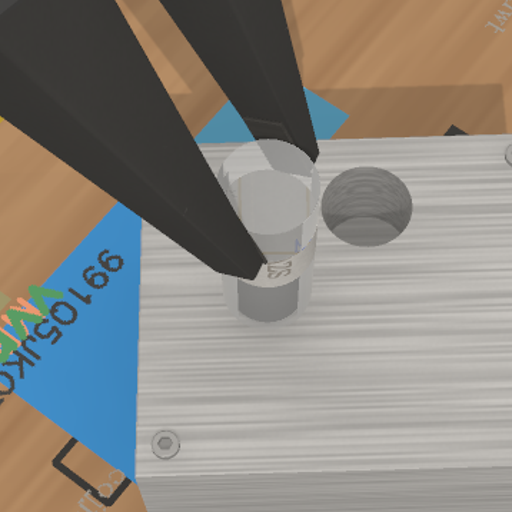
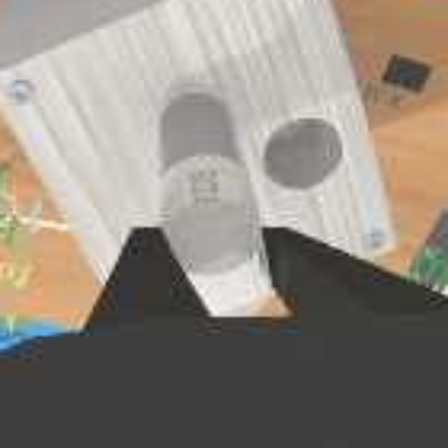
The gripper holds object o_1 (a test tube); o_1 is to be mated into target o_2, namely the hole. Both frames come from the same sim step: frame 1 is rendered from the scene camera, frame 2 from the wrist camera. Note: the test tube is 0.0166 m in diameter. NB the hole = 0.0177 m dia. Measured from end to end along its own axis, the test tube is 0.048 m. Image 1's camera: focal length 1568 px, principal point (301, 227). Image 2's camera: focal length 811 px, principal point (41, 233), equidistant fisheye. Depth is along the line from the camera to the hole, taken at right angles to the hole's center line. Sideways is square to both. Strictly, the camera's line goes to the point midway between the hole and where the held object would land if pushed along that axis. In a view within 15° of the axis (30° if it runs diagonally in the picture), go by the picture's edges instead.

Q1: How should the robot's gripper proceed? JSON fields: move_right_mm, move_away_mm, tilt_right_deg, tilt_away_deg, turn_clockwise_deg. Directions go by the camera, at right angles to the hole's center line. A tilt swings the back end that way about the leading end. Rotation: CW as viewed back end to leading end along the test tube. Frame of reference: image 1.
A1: {"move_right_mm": 19.3, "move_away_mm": 18.4, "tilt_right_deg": -2, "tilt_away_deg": 5, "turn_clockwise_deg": 0}
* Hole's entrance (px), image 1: (366, 206)
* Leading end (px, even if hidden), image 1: (267, 289)
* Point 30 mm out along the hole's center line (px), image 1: (369, 126)
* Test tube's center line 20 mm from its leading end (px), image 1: (267, 250)
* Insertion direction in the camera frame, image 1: [0.02, 0.46, 0.89]
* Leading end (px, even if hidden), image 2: (194, 118)
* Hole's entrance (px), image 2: (303, 154)
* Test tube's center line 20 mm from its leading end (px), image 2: (203, 180)
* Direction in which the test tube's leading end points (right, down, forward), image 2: [0.07, -0.66, 0.75]
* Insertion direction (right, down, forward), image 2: [0.01, -0.60, 0.80]
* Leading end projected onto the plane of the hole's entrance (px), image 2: (192, 112)
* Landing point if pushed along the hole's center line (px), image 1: (267, 295)
